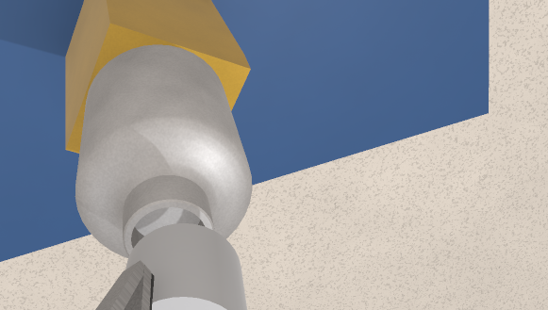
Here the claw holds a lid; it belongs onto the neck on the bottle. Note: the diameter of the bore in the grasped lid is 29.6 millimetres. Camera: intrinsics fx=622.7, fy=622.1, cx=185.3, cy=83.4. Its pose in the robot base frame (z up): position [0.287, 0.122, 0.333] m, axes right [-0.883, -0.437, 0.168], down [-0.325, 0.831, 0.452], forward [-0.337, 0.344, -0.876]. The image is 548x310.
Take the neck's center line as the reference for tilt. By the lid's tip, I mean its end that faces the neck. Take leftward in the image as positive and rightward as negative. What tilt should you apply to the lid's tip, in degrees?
4°
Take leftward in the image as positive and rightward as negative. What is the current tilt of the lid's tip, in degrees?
-4°
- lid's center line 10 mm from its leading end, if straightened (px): (186,300)
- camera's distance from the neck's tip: 19.7 cm
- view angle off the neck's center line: 39°
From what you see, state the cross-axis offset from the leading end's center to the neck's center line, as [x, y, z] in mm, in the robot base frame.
[1.7, 3.2, -0.2]
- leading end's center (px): (183,273)
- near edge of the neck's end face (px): (165,202)
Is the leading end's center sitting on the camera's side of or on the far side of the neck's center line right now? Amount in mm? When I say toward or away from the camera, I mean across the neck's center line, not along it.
2 mm to the camera's side
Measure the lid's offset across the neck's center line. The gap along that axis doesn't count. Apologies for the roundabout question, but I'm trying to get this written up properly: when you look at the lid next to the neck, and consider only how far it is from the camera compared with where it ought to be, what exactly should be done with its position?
Move it farther from the camera
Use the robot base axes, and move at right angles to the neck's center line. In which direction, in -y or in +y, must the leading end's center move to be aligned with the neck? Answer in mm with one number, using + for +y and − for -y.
3
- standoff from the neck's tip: 18 mm
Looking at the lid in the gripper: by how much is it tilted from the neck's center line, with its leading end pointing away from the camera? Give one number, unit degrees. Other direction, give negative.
8
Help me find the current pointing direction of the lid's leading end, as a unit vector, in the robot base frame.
[-0.22, 0.07, -0.97]
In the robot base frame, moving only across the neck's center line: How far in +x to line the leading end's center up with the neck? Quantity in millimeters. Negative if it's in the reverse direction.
2
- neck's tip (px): (169,238)
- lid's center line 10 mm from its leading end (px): (183,296)
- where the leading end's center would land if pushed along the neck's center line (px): (178,232)
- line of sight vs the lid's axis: 35°
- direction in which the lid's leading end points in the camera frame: [0.00, -0.31, 0.95]
